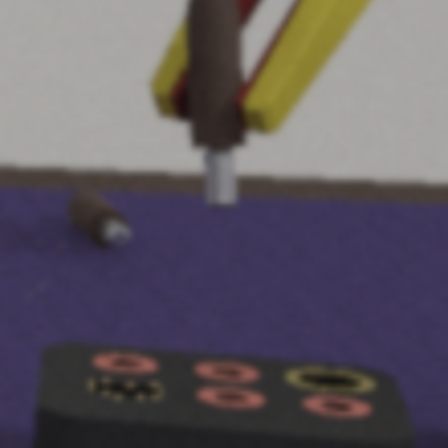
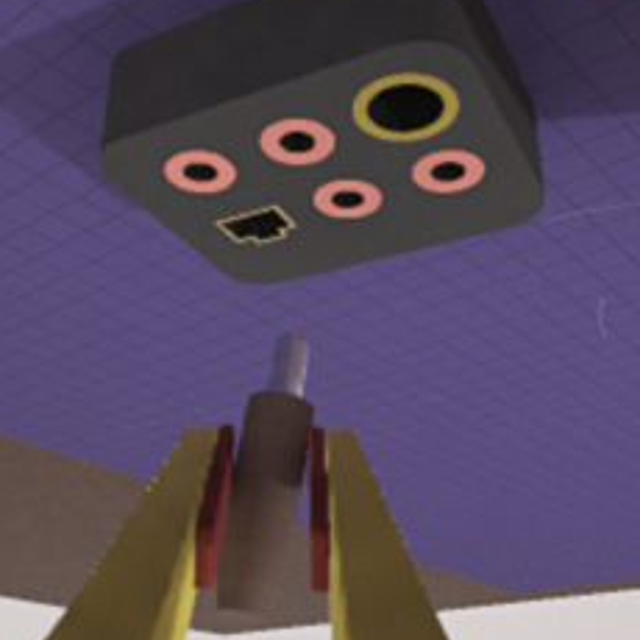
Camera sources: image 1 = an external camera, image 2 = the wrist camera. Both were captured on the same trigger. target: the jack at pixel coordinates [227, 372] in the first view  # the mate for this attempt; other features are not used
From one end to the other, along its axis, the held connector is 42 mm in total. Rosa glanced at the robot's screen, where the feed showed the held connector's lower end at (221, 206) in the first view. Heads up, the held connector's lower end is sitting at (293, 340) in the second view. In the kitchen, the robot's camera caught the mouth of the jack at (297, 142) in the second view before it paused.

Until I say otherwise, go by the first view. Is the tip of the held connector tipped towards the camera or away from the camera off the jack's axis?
Towards

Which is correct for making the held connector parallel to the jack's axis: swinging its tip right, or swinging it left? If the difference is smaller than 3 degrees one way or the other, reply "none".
Left

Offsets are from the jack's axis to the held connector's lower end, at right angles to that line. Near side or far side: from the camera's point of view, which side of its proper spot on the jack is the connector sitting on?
Near side
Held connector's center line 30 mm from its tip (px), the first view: (214, 42)
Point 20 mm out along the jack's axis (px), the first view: (235, 266)
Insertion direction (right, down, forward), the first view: [-0.07, 1.00, 0.07]
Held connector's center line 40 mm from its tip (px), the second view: (244, 601)
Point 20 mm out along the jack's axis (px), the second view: (295, 248)
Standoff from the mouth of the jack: 32.1 mm
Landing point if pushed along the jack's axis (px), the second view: (297, 169)
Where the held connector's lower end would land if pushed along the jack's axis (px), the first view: (208, 379)
